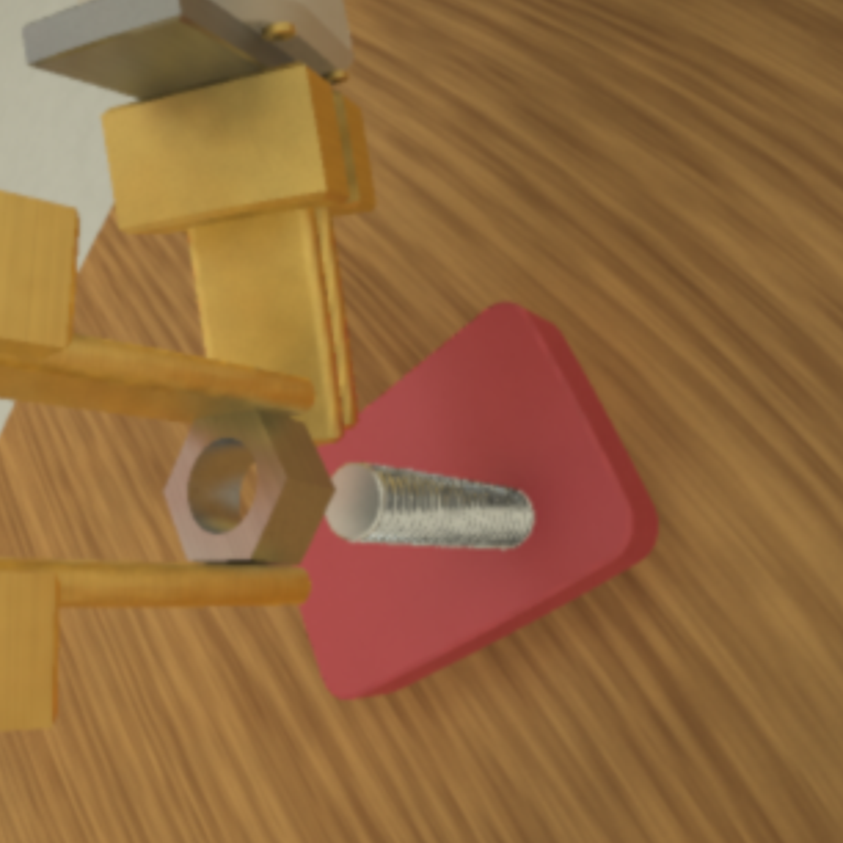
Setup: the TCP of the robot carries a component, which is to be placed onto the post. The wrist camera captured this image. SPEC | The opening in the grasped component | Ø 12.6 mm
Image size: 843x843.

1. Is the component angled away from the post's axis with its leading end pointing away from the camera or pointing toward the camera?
away
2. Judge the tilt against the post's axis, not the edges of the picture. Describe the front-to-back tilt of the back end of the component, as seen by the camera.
Leaning toward the camera
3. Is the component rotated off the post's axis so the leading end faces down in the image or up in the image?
down
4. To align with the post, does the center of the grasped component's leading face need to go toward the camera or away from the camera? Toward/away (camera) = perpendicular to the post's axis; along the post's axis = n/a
toward
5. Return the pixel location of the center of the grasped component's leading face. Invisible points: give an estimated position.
x=272, y=496
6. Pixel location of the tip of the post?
x=351, y=501
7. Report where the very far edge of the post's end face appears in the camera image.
x=323, y=498
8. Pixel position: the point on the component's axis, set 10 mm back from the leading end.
x=221, y=485
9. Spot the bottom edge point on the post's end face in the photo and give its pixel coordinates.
x=347, y=540
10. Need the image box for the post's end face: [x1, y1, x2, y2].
[322, 462, 382, 540]
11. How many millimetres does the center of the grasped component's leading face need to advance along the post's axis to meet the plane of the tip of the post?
13 mm
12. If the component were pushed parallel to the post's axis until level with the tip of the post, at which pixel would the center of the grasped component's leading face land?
x=337, y=503
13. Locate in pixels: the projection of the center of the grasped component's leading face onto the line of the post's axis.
x=287, y=494
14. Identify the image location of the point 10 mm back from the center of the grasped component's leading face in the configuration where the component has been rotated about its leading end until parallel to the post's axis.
x=216, y=490
